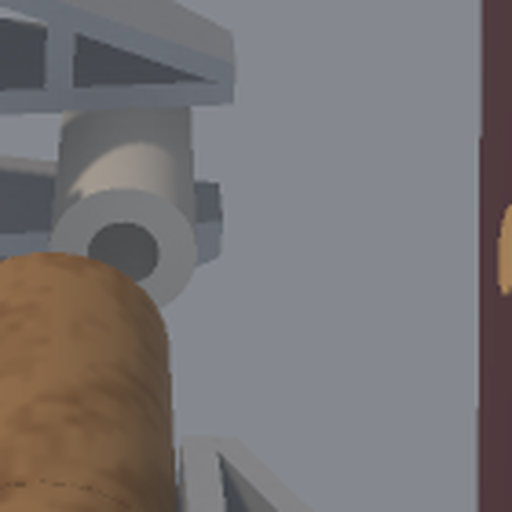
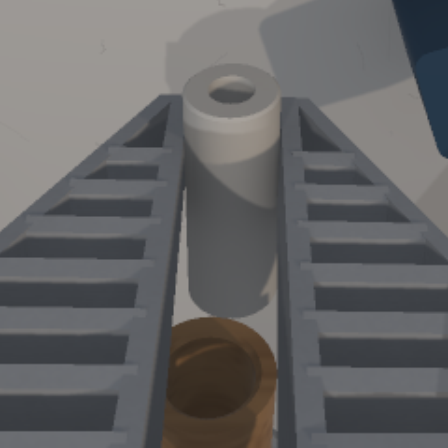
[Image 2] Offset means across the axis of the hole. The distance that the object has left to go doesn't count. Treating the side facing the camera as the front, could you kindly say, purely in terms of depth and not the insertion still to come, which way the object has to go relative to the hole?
Toward the front
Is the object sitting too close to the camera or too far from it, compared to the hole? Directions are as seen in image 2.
Too far
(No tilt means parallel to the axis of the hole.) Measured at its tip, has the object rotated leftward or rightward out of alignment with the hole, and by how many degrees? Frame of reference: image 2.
Rightward, 2°
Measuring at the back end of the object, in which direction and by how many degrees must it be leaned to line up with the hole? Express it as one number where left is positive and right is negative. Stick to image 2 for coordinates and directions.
-2°
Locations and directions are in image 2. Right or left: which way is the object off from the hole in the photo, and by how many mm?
Right, 2.5 mm
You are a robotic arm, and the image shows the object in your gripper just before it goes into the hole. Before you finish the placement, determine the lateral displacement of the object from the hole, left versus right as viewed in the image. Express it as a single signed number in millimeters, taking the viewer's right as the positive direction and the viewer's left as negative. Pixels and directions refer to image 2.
+2.5 mm
